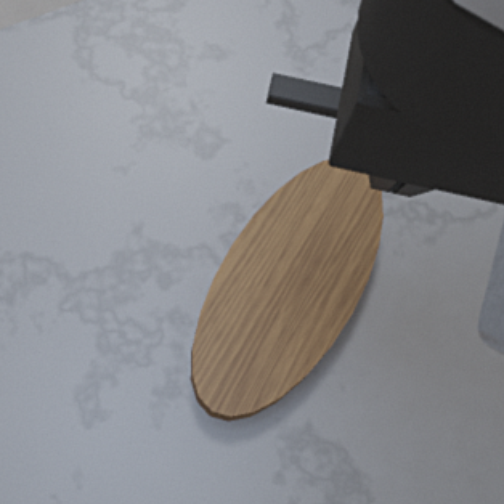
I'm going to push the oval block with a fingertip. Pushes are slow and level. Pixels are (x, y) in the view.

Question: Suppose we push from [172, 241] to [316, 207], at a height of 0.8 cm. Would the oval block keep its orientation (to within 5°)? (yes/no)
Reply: no
